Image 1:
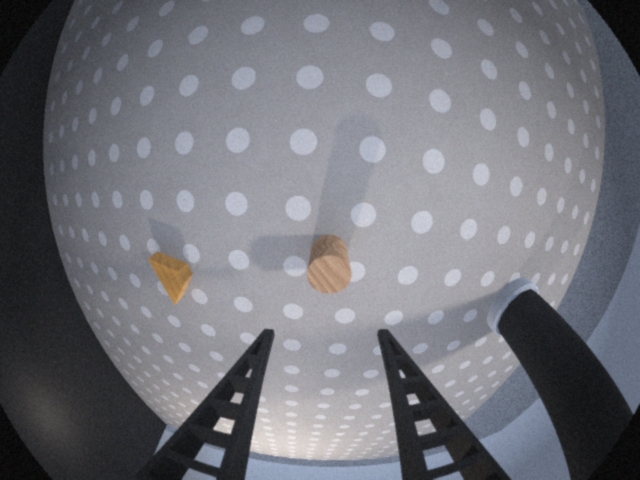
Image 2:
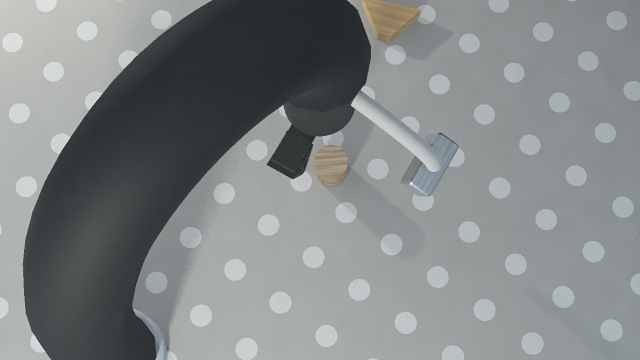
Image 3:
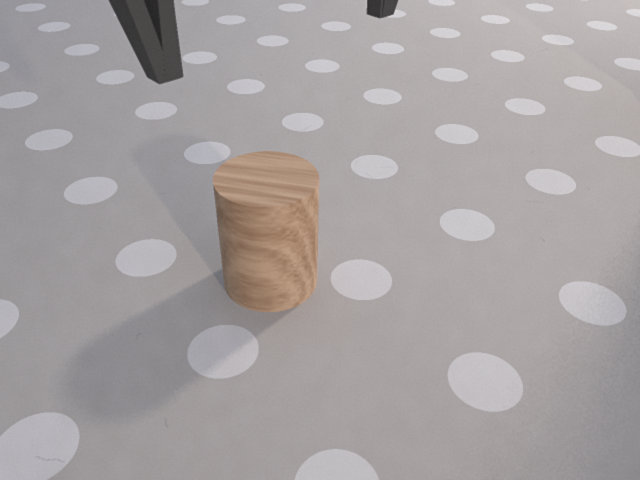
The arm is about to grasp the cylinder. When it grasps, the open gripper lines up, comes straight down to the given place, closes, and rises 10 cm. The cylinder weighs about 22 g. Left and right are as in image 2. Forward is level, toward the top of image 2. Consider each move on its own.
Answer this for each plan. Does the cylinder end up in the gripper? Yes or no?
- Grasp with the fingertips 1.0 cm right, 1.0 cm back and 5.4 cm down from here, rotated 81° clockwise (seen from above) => Yes
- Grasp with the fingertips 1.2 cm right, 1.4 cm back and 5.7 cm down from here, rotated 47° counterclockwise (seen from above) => Yes
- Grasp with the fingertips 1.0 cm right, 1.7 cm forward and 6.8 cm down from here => No
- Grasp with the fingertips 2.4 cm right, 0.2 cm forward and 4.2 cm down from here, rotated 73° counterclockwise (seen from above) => No
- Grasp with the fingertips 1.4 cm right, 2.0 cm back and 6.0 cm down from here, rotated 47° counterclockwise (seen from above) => Yes
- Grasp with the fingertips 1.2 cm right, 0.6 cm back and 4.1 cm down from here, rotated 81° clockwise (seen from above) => No
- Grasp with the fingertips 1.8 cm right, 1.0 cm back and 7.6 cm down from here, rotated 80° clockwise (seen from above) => Yes
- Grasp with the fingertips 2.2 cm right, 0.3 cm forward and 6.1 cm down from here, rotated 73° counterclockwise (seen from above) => No
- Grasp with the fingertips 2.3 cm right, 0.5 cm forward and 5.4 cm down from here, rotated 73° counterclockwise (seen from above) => No
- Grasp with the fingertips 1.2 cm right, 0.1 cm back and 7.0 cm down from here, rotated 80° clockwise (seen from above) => Yes
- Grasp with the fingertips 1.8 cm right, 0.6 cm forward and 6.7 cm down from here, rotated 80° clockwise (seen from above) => No
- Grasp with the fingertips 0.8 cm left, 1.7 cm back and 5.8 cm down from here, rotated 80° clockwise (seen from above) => No
